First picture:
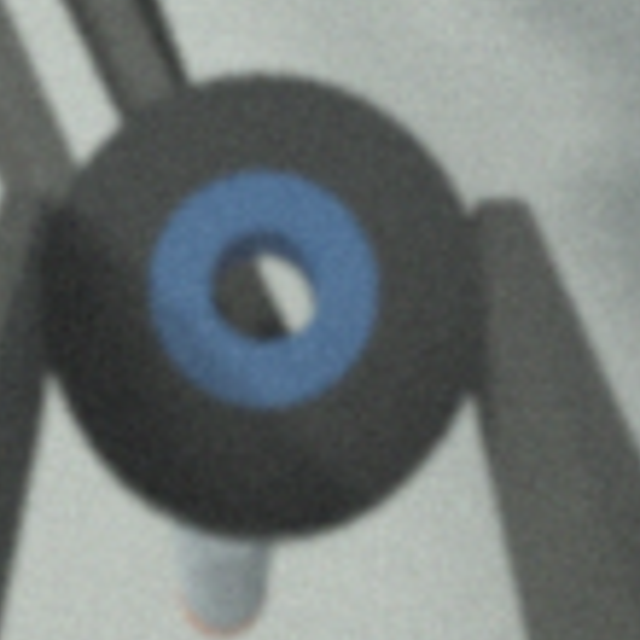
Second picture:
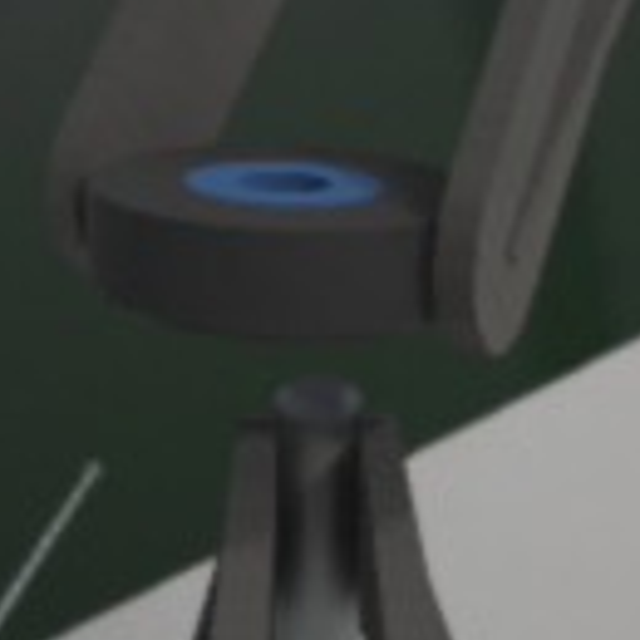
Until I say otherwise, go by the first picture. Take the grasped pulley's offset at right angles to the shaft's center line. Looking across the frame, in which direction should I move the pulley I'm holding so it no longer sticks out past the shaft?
To the left.
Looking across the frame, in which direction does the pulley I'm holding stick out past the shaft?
To the right.
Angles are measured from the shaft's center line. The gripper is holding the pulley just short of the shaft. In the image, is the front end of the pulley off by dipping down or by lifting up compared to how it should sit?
up
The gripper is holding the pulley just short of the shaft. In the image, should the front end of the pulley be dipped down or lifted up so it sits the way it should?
down
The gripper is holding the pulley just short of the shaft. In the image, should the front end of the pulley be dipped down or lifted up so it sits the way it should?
down
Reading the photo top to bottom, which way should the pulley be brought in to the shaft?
Toward the bottom
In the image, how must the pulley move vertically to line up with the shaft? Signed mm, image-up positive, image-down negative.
-3 mm
